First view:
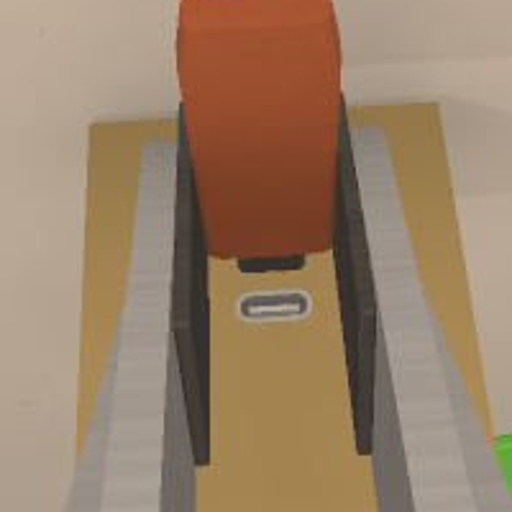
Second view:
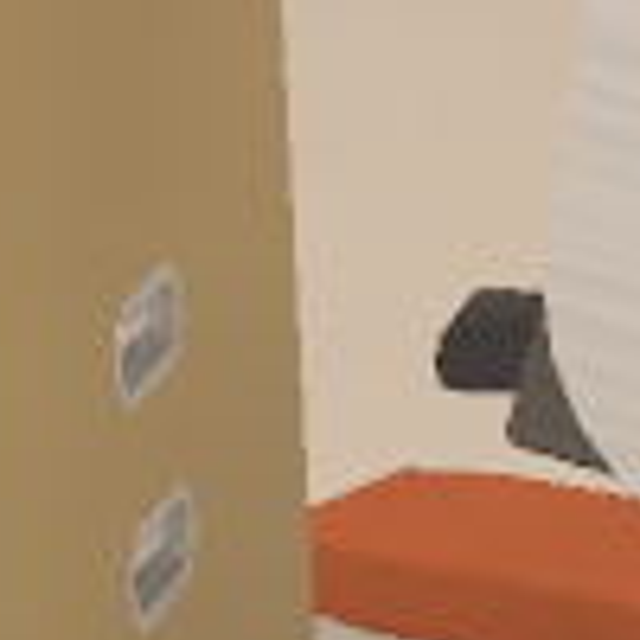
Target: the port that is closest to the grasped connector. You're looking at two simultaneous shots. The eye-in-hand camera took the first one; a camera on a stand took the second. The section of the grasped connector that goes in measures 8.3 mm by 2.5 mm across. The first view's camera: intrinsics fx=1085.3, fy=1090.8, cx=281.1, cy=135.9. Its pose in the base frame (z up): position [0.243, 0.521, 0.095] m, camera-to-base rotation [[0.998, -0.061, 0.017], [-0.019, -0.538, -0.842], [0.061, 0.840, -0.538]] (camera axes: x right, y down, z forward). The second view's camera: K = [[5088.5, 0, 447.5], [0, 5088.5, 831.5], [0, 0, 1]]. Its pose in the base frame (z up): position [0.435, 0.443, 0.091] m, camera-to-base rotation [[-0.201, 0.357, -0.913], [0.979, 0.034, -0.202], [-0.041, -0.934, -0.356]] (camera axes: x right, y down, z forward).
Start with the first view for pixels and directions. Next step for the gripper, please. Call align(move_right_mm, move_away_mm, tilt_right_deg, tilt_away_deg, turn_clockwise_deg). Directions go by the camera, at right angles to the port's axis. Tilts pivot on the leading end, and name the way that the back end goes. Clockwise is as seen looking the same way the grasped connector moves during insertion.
align(0.0, 0.0, 0, 0, 0)
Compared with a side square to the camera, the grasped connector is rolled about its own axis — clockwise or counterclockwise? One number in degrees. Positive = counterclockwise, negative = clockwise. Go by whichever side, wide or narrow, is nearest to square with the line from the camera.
0.0
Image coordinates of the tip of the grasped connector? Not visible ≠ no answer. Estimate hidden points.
(271,263)
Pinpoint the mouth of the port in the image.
(274,306)
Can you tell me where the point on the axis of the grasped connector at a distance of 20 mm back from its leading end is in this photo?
(266,179)
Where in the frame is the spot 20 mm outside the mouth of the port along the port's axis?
(269,235)
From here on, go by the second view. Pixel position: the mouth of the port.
(148,335)
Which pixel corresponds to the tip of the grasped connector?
(456,339)
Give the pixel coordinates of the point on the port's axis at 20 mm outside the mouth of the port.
(638,342)
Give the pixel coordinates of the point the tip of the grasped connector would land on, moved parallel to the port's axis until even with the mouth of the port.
(148,335)
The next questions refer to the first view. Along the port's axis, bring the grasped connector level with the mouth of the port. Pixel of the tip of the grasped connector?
(274,306)
